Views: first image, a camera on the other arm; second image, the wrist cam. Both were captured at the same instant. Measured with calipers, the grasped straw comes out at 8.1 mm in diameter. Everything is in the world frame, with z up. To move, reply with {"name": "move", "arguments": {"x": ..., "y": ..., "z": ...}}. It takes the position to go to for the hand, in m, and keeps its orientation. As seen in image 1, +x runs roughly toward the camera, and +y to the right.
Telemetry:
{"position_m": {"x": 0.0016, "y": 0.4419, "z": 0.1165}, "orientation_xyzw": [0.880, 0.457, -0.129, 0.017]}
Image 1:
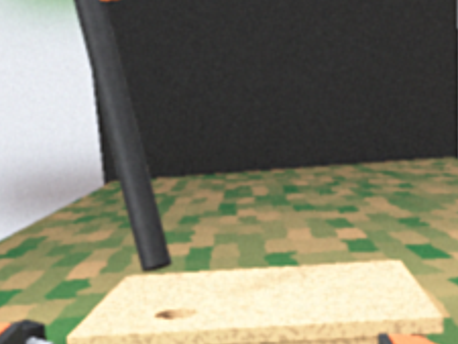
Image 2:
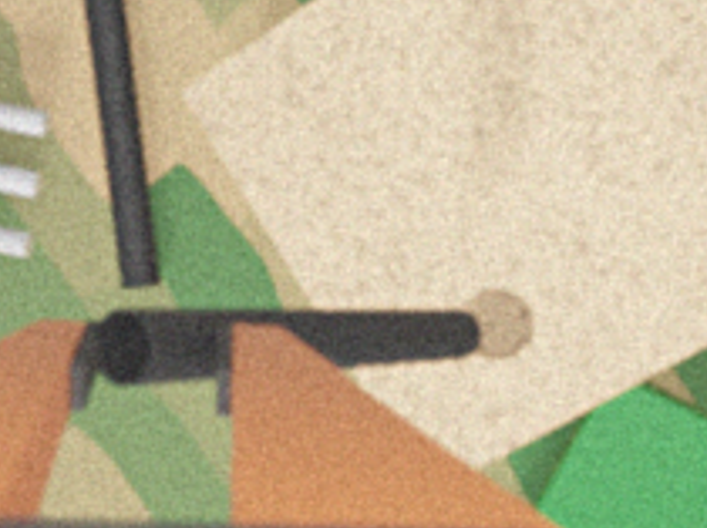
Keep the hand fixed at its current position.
{"name": "move", "arguments": {"x": 0.0016, "y": 0.4419, "z": 0.1165}}
